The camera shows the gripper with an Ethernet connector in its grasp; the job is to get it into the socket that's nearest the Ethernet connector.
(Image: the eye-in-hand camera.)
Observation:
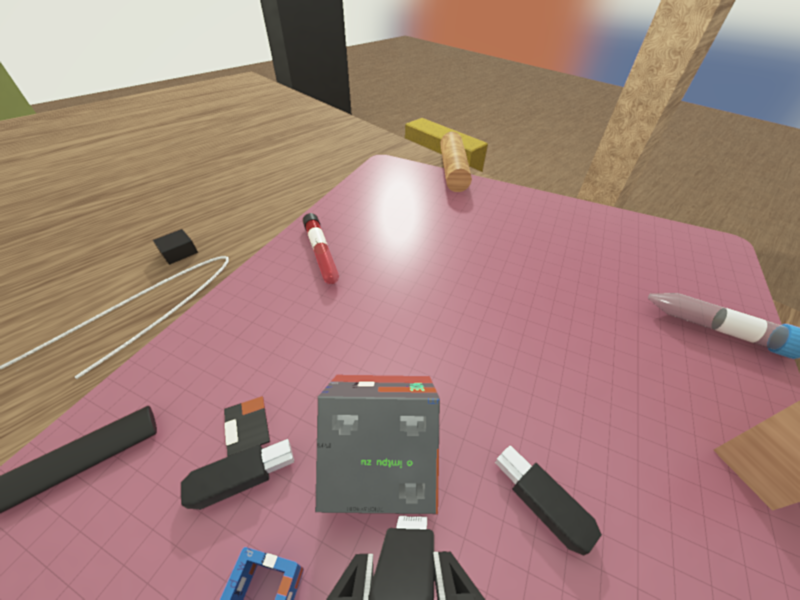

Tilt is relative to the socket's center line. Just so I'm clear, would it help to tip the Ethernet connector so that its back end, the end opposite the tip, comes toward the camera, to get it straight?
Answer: No

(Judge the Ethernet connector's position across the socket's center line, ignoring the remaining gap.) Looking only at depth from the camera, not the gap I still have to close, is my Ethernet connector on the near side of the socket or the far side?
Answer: It's on the far side.

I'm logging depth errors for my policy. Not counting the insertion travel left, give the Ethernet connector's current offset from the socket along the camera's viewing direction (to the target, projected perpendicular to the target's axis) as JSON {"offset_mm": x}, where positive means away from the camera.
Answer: {"offset_mm": 5}

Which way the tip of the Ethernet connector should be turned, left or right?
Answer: It should be turned to the left.

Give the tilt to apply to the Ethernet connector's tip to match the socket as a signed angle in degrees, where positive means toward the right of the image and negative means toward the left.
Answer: -6°

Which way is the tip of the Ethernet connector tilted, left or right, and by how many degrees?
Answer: Right, 6 degrees
